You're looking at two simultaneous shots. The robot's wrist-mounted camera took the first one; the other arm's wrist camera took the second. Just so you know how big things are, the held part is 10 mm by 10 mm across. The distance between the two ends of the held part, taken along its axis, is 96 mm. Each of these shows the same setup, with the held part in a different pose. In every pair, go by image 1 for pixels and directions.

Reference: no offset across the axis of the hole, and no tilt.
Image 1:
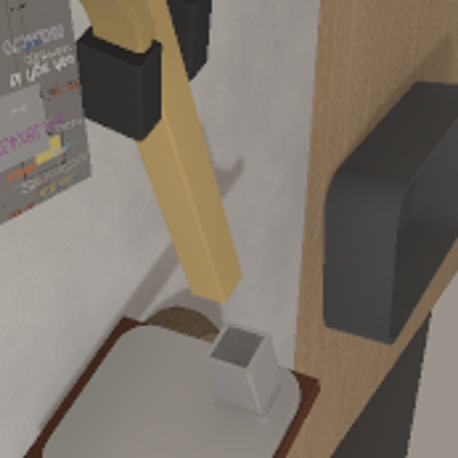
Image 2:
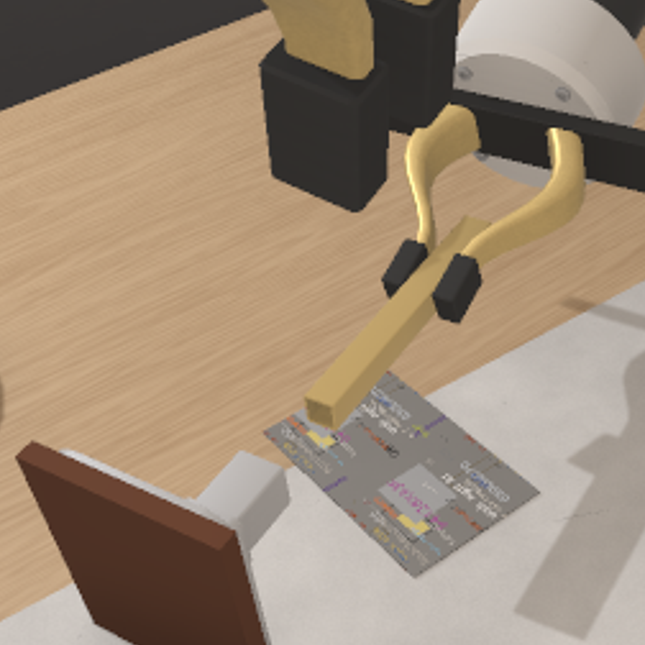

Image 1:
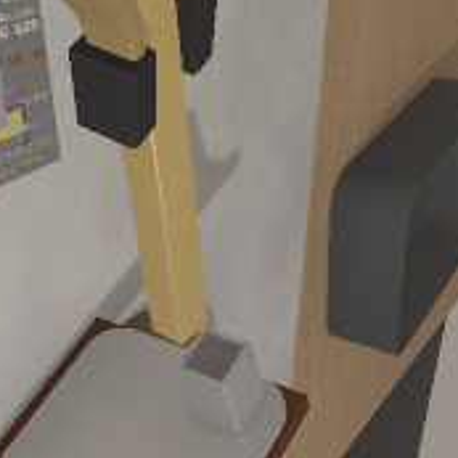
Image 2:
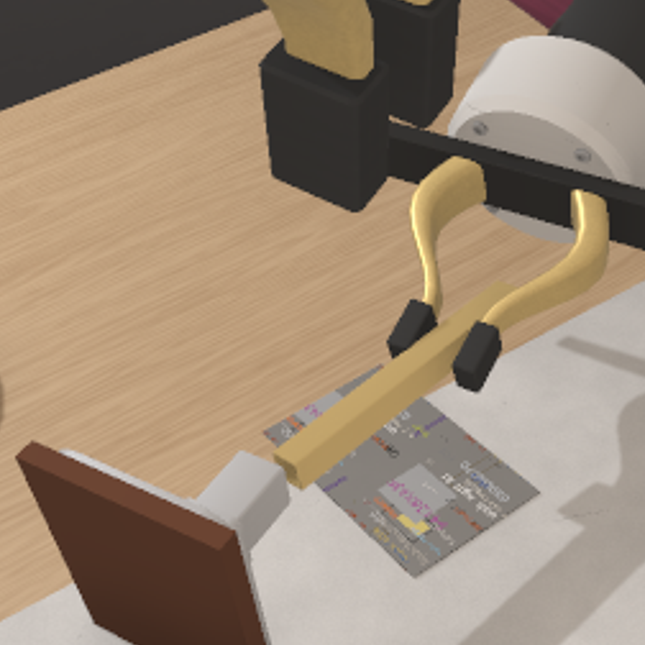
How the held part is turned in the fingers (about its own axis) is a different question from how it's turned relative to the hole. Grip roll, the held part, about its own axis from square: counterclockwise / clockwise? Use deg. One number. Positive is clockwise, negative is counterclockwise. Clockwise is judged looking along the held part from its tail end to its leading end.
11

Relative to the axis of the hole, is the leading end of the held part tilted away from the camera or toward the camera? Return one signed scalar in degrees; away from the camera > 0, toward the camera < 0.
-8

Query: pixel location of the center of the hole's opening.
(213, 356)

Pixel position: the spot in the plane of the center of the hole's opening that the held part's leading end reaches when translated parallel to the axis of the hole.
(189, 348)
